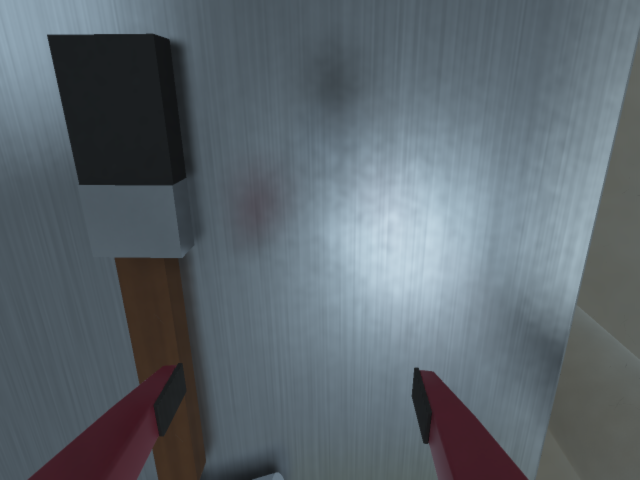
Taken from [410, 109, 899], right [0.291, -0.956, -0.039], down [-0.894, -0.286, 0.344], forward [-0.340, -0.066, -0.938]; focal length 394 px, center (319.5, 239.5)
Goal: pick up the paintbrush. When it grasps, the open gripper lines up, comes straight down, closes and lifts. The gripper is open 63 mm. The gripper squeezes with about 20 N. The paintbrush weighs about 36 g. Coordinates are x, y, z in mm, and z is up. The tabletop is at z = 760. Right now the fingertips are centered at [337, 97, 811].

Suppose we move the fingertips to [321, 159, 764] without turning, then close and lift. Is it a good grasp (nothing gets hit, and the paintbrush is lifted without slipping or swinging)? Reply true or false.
true
